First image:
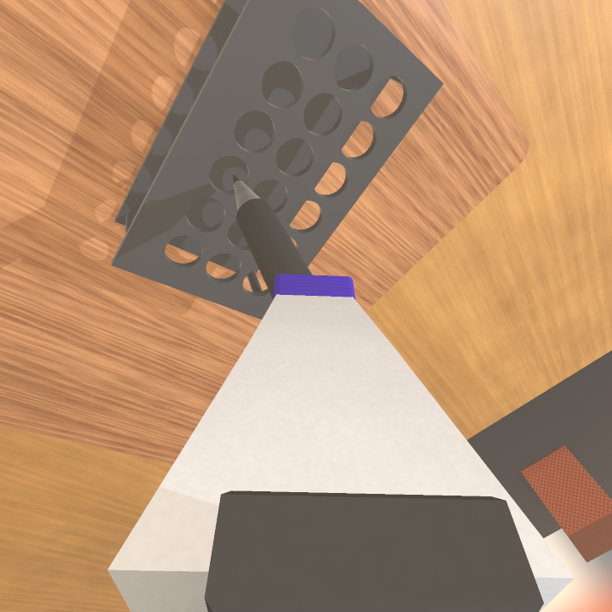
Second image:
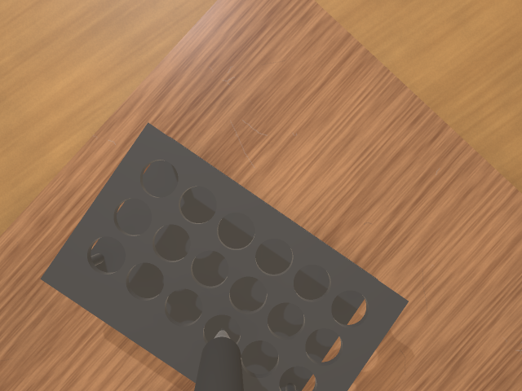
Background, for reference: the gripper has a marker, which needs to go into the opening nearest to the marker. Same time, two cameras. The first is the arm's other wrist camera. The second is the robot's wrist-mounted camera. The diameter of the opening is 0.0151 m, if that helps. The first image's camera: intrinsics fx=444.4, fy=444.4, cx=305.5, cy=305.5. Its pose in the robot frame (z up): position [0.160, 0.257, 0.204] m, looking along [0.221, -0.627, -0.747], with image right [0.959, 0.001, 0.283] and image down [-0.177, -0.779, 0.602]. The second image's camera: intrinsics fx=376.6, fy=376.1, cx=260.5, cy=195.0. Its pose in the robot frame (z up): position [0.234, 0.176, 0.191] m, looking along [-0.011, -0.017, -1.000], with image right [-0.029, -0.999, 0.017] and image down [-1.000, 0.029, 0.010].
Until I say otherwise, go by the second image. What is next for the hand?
Tilt the marker's tail end 3° left and 5° to the far side, pivoting on its leading end. Move the marker 2 mm to the far side. Then push it straight in.
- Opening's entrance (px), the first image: [229, 175]
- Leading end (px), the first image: [234, 176]
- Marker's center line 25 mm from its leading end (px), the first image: [251, 208]
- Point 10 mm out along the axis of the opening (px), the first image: [233, 186]
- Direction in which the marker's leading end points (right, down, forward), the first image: [-0.34, -0.64, 0.69]
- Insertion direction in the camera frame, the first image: [-0.28, -0.60, 0.75]
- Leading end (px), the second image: [222, 329]
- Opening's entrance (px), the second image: [221, 333]
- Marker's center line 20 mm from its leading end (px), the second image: [221, 346]
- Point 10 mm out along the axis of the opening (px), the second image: [219, 343]
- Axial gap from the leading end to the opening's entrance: 0 mm
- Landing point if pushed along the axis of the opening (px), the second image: [222, 329]
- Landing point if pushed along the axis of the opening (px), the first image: [234, 176]
